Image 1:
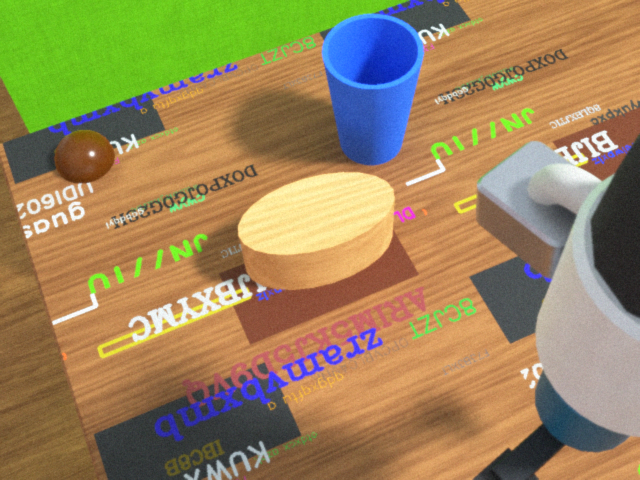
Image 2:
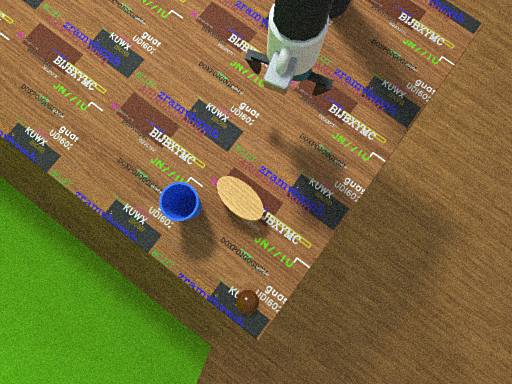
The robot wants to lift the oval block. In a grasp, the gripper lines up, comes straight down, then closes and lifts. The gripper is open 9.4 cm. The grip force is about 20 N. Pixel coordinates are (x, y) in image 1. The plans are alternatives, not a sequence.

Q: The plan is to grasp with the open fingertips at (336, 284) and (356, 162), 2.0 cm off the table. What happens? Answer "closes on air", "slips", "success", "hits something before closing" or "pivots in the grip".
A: hits something before closing

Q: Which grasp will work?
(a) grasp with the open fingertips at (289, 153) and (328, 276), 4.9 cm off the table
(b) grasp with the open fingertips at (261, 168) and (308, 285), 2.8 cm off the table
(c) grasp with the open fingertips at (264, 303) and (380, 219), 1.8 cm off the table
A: (b)

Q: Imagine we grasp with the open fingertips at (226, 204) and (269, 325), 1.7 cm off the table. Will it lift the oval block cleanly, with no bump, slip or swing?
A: No.

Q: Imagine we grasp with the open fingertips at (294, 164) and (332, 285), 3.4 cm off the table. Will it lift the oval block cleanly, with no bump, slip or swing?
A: Yes.

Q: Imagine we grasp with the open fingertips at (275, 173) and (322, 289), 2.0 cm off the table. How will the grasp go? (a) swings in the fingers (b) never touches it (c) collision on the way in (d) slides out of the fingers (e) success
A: e

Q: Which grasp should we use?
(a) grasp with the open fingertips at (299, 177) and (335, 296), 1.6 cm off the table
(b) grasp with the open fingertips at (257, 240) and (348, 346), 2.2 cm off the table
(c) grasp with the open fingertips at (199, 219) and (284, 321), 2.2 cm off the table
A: (a)

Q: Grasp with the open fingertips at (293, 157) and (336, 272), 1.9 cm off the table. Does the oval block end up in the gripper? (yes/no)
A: yes

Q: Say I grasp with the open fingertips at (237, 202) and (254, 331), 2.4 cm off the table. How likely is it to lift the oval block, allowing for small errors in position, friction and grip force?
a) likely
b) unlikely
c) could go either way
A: b

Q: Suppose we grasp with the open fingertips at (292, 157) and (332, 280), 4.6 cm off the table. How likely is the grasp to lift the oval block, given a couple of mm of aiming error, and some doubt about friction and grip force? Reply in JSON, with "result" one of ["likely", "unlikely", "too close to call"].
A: {"result": "too close to call"}
